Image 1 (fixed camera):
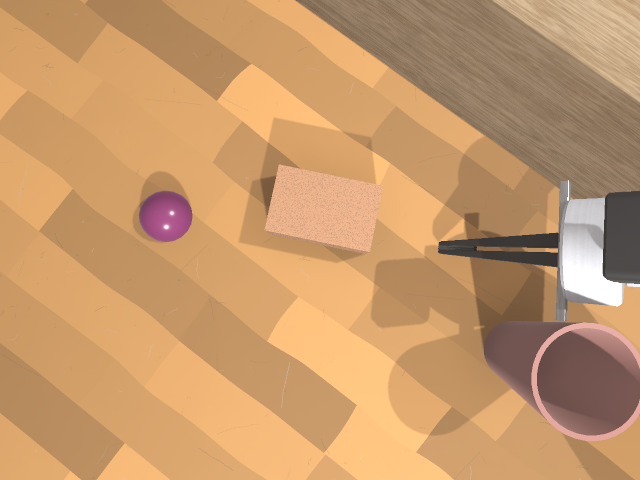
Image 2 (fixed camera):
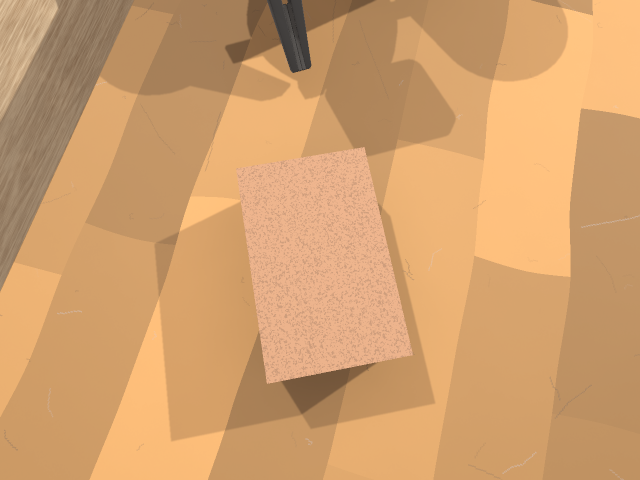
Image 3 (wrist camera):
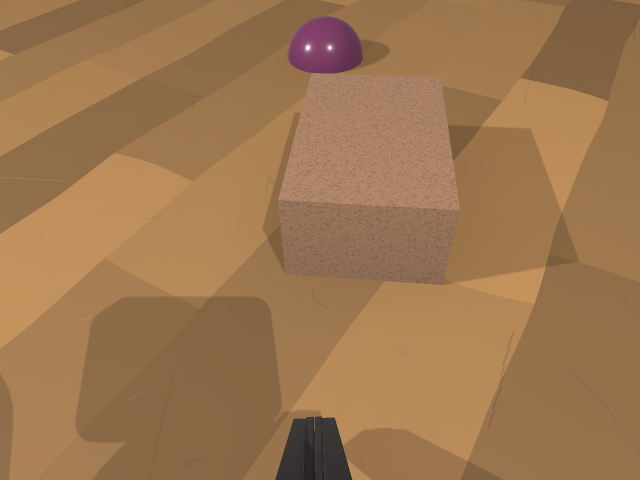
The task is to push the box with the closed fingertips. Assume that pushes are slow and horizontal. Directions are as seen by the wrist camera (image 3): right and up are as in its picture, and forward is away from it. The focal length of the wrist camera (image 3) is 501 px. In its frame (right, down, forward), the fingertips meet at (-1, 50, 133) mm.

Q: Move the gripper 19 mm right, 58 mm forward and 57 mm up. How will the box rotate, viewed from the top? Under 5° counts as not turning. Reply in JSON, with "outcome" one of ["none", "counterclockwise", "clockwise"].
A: {"outcome": "none"}

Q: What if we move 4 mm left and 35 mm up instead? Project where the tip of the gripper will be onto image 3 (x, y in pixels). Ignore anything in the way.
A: (299, 296)

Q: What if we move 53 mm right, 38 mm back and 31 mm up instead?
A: (591, 342)
